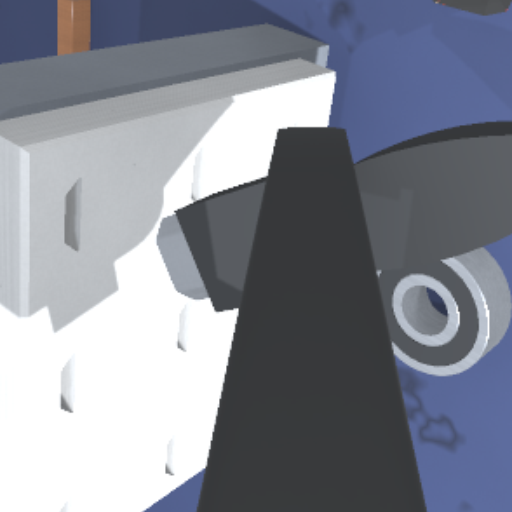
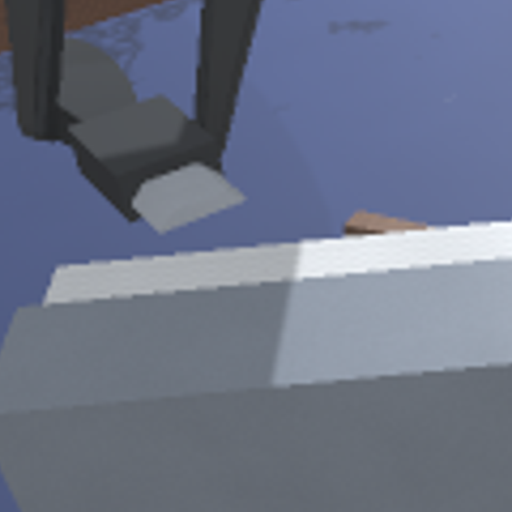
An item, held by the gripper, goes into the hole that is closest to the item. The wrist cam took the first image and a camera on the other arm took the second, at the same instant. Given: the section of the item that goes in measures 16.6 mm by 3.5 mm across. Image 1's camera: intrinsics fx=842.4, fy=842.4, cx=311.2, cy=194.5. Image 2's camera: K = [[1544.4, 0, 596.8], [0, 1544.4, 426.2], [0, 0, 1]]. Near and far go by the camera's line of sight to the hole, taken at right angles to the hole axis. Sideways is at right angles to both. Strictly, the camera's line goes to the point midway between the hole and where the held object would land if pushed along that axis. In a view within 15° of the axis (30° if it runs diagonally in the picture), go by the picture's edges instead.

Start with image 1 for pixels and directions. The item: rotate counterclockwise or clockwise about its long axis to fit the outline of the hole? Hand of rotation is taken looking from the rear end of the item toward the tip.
clockwise
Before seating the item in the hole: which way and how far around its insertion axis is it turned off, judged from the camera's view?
counterclockwise 3°
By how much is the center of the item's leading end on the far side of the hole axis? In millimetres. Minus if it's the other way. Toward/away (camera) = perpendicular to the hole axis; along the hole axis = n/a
-1.8
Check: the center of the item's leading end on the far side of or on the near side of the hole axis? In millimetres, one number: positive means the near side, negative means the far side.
1.8
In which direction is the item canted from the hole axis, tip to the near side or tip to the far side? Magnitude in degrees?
far side, 24°
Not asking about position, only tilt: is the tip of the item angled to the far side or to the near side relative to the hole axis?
far side
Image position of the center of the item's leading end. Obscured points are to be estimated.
(172, 263)
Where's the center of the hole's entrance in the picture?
(72, 217)
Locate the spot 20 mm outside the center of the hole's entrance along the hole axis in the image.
(139, 256)
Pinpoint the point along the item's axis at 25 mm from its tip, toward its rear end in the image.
(266, 238)
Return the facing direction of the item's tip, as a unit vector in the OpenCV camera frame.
[-0.73, 0.21, 0.65]
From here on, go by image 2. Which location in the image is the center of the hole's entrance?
(191, 309)
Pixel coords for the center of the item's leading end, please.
(202, 208)
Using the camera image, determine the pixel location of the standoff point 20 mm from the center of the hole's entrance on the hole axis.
(210, 236)
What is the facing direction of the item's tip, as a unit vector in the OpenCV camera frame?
[0.60, 0.49, -0.64]
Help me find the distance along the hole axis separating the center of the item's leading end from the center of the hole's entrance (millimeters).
28.6 mm
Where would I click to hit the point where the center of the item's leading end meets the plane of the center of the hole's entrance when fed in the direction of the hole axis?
(174, 310)
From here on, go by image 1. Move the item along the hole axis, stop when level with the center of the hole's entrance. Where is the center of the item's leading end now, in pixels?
(72, 205)
